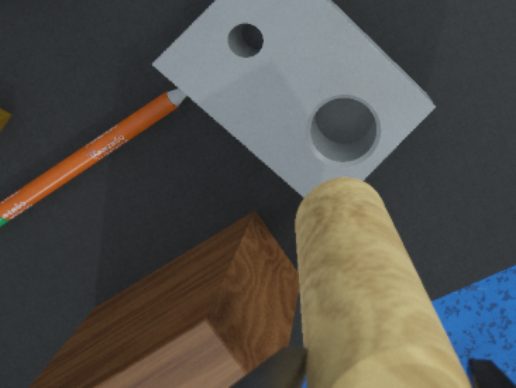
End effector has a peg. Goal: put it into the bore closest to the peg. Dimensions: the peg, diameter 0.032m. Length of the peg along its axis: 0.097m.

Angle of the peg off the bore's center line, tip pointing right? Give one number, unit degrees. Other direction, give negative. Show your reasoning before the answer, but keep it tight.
Tip at (340, 218)
50 mm back along its center line: (360, 294)
If it were straight, that would be at (335, 295)
The difference has a component of 25.1 px right
At about 3.72 px/mm, that's 25.1 / 3.72 = 6.7 mm
Its rear end leans asin(6.7 / 50) = 8° that way, so its tip points left
Answer: -8
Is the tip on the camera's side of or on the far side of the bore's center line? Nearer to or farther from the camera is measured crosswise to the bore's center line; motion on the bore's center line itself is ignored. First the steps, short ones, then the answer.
Tip at (340, 218), bore at (343, 131)
Gap along the axis ≈ 69.1 mm
Pushed straight in, it lands at (344, 158)
Its miss has a component of 27.6 px away from the camera
Scale that way ≈ 2.0 px/mm
Offset = 27.6 / 2.0 = 13.8 mm
Answer: Far side
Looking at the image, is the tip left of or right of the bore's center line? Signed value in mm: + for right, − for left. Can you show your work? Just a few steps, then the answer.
Tip at (340, 218), bore at (343, 131)
Gap along the axis ≈ 69.1 mm
Pushed straight in, it lands at (344, 158)
Its miss has a component of 2.1 px right
Scale that way ≈ 2.07 px/mm
Offset = 2.1 / 2.07 = 1.0 mm
Answer: 1.0
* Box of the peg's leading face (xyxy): [301, 180, 378, 254]
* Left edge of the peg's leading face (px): (301, 219)
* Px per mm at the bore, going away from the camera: 2.0
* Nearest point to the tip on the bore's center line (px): (340, 181)
